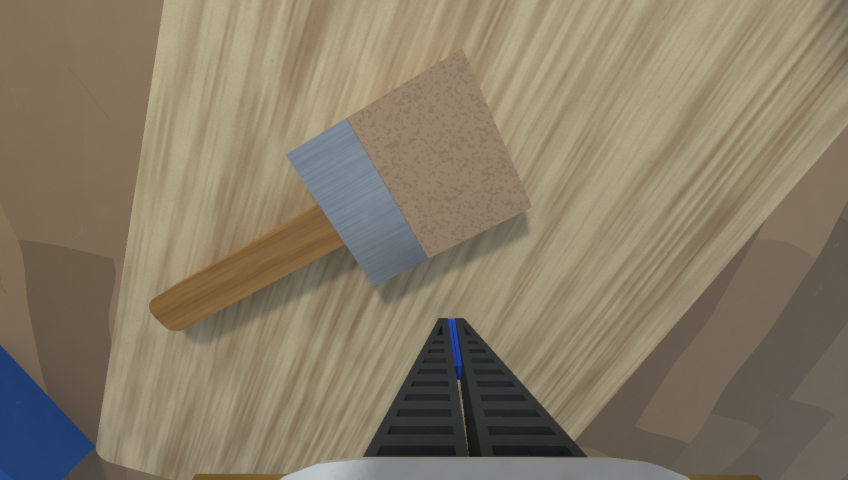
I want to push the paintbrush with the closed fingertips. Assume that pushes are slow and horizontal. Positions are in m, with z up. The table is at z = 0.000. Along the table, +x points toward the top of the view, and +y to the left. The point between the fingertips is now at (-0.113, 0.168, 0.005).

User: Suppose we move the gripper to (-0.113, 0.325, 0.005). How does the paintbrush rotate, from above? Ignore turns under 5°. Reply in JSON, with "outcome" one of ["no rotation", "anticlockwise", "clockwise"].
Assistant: {"outcome": "no rotation"}
